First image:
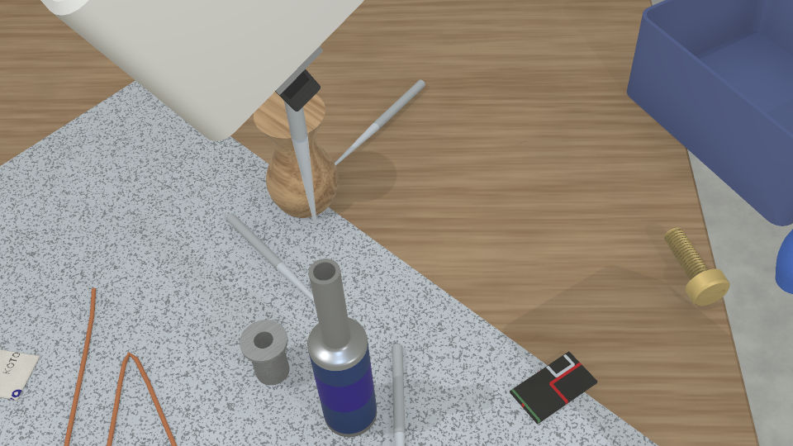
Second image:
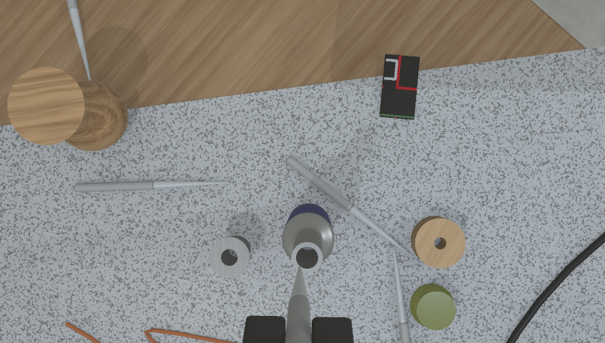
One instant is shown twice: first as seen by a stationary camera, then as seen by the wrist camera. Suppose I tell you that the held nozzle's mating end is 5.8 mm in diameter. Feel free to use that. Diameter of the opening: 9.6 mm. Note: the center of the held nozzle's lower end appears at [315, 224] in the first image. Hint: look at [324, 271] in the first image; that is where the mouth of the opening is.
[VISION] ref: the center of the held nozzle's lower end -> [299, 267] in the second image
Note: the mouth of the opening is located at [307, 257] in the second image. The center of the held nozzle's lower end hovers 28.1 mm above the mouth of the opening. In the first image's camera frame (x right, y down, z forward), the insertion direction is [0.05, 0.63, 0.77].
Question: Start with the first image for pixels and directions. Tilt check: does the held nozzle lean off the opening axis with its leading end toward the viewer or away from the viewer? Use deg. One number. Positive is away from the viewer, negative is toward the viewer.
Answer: 1

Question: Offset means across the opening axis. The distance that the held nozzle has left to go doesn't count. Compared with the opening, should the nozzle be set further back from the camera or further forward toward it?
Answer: Further forward

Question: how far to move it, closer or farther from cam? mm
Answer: closer, 2.8 mm
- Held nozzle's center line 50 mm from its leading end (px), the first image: [299, 137]
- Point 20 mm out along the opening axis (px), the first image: [318, 242]
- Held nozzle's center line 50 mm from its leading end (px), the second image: [299, 303]
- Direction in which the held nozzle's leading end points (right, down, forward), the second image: [0.00, -0.02, 1.00]
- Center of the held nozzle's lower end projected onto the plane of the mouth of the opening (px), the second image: [301, 254]
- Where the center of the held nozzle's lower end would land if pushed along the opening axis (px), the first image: [323, 266]
